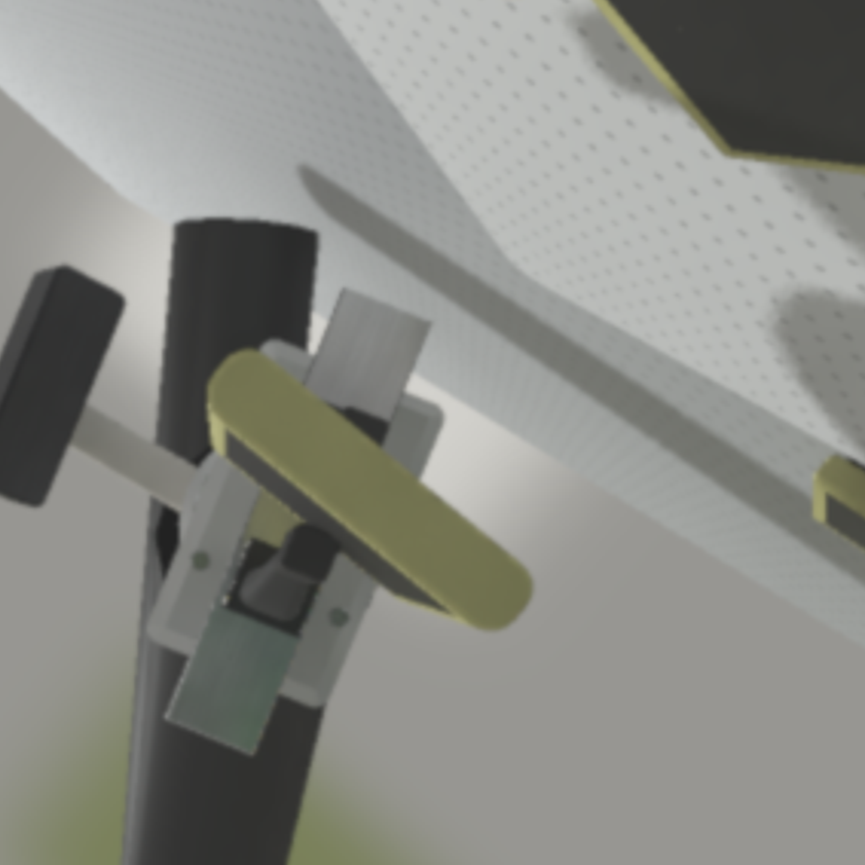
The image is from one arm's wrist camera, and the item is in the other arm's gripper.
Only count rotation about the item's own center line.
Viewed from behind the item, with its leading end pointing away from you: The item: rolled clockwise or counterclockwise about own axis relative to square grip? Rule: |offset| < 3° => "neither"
counterclockwise

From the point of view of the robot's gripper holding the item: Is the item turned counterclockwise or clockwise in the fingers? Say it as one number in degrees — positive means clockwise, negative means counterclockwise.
-17

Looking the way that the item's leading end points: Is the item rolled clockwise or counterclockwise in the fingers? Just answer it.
counterclockwise
